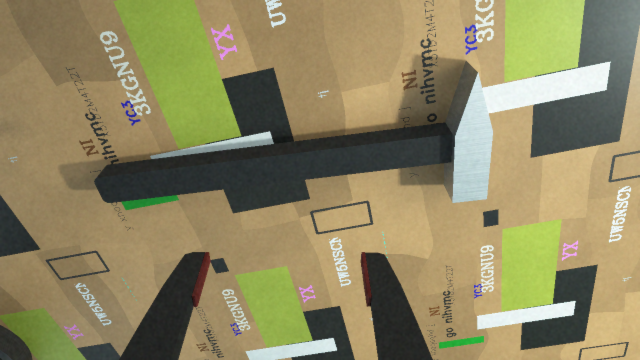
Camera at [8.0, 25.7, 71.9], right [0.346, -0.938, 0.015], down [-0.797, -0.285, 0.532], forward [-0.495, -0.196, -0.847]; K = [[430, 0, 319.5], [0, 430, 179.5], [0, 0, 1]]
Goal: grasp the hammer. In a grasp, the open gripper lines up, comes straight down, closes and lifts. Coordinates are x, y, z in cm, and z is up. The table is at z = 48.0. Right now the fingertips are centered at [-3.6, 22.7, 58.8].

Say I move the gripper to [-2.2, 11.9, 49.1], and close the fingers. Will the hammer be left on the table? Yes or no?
No

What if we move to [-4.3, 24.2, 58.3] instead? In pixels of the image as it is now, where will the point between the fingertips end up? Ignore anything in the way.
[246, 251]

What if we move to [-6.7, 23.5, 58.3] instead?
[248, 293]

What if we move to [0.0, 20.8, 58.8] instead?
[365, 201]

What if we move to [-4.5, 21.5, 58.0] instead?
[306, 266]

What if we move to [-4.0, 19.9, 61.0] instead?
[350, 323]

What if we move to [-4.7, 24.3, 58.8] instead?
[241, 266]

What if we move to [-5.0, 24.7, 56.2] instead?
[238, 228]

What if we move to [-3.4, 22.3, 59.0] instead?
[296, 258]
